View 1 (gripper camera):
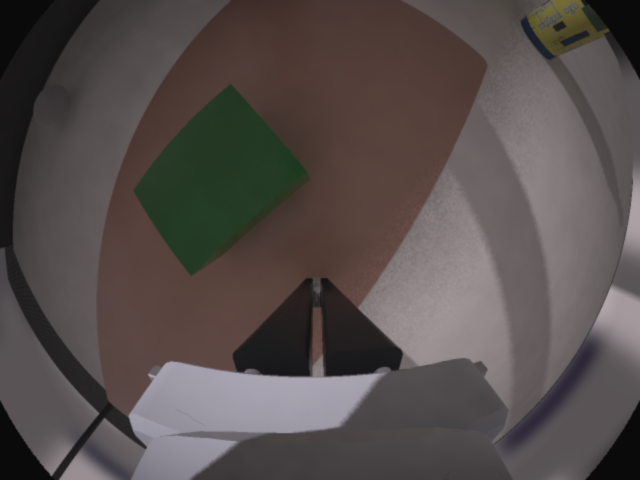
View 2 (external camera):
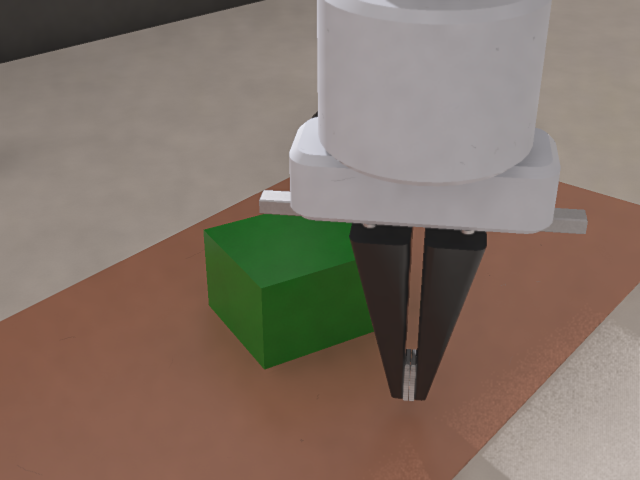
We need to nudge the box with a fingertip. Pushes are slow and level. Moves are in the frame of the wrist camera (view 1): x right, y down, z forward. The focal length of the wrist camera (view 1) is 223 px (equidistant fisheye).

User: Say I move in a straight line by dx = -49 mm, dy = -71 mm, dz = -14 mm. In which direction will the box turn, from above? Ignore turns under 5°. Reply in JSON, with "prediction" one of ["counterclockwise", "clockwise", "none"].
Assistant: {"prediction": "counterclockwise"}
